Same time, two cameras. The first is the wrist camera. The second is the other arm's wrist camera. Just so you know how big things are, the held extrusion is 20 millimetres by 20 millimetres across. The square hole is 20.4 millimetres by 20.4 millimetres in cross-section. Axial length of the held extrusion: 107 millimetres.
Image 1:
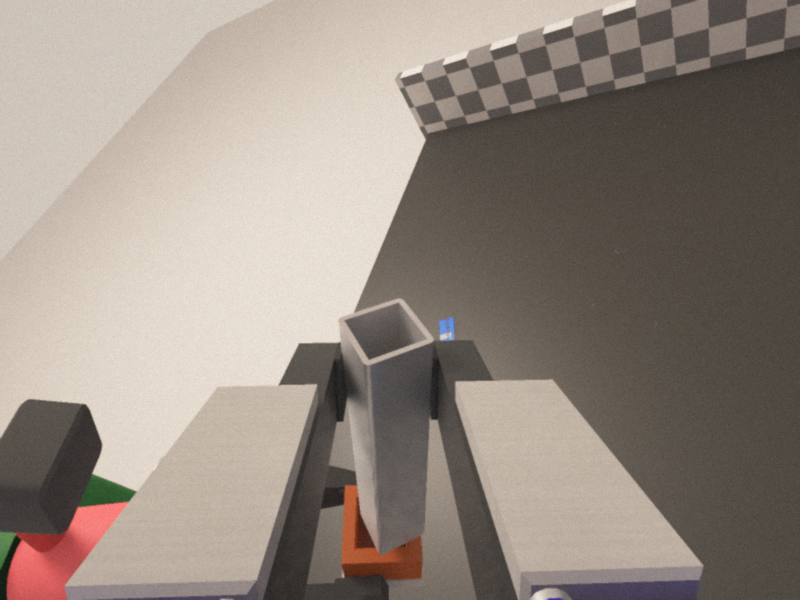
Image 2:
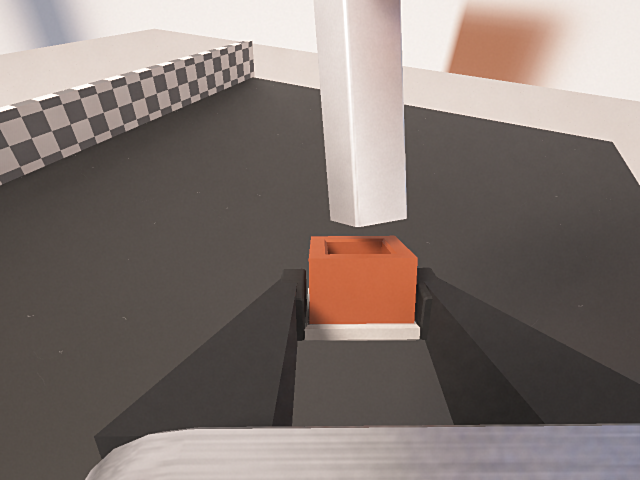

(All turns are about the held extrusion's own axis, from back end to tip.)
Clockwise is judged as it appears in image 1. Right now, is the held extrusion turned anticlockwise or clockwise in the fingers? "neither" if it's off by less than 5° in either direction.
anticlockwise
